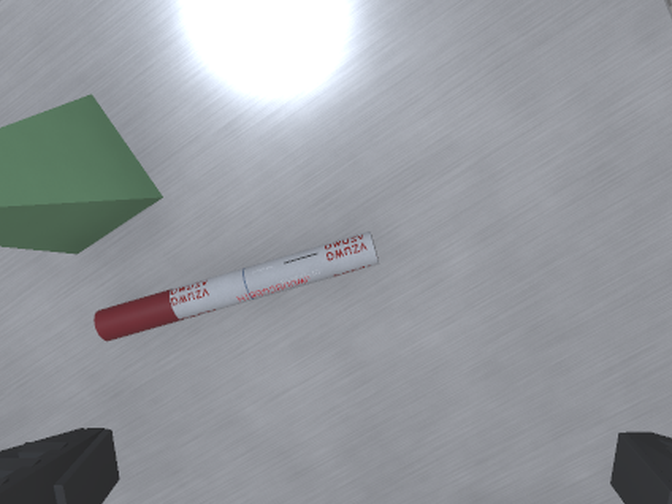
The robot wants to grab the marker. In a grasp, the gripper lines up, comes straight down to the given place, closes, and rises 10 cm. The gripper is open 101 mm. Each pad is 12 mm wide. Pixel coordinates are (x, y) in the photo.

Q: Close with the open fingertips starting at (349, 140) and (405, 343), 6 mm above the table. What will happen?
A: It's held firmly, and lifts cleanly.
